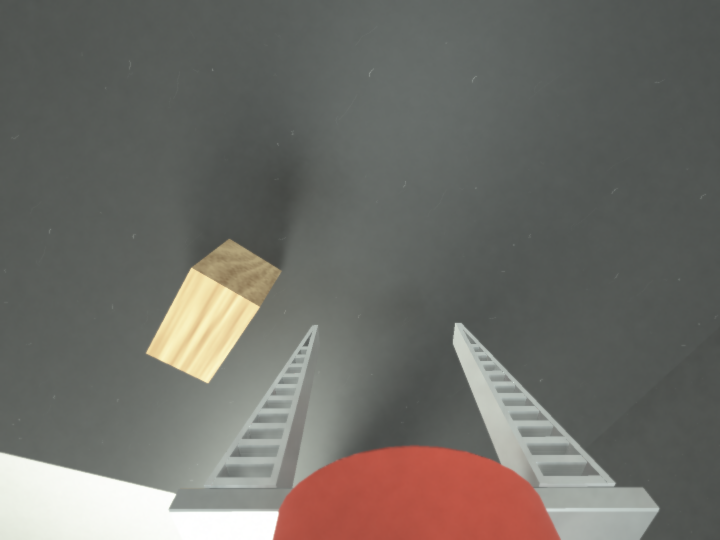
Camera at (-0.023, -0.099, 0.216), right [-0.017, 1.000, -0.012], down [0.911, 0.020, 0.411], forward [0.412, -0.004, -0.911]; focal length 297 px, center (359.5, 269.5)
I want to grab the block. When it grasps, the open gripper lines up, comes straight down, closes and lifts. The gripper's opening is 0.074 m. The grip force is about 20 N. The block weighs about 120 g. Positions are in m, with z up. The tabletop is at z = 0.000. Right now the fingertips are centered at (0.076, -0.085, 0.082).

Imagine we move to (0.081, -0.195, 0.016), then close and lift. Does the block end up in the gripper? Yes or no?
Yes
